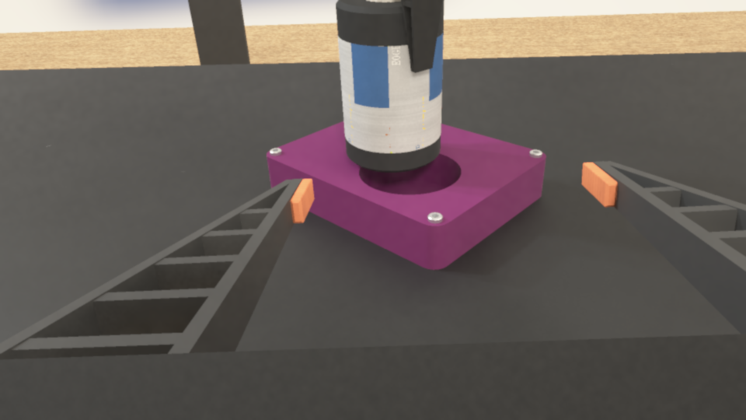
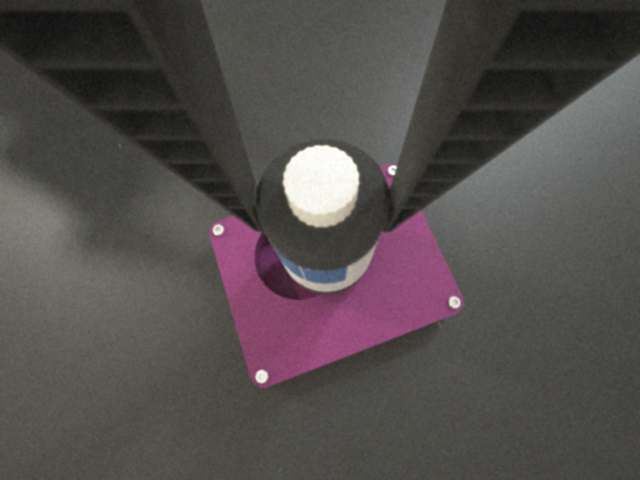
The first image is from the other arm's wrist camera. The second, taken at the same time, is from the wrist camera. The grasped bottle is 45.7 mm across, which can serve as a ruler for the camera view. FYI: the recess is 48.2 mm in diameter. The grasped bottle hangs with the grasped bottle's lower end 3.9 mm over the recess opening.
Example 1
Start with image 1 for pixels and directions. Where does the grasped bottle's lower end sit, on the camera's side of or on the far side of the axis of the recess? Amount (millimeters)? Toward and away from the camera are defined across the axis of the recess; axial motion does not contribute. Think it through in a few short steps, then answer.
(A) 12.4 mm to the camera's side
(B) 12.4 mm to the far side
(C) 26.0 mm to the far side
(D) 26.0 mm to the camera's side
Image 1: bottom at (393, 152), recess at (409, 170)
Image 2: bottom at (326, 251), recess at (299, 254)
Let g be the gap along the axis, d the offset away from image 1's camera, and s the offset to the right in image 1
s ≈ -7.8 mm
In image 1 it looks 8.9 mm out along the axis: 0.9 g + 0.44 d + 0.01 s = 8.9
In image 2 it looks -2.1 mm out along the axis: 0.24 g - 0.68 d - 0.69 s = -2.1
Solving: g = 3.9 mm, d = 12.4 mm
So: B
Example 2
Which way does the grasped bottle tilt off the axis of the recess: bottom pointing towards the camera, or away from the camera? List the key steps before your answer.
If it were straight, the grasped bottle would be seen about 66° from end-on
It's seen about 64° from end-on
Its upper end leans 66 - 64 = 2° towards the camera, so its bottom points away from the camera
So: away
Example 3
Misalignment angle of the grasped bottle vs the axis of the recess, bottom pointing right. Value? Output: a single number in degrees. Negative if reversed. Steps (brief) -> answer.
Bottom at (393, 152)
50 mm back along its center line: (390, 50)
If it were straight, that would be at (390, 49)
The difference has a component of 0.0 px left
At about 2.26 px/mm, that's 0.0 / 2.26 = 0.0 mm
Its upper end leans asin(0.0 / 50) = 0° that way
So: 0
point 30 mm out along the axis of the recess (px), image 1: (409, 109)
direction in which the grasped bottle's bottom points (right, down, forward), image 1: [0.04, 0.85, 0.53]
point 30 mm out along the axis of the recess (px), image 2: (295, 239)
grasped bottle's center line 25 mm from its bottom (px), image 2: (325, 237)
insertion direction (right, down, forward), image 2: [0.00, 0.29, 0.96]
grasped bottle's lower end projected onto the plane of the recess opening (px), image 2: (326, 252)
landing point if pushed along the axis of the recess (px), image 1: (393, 159)
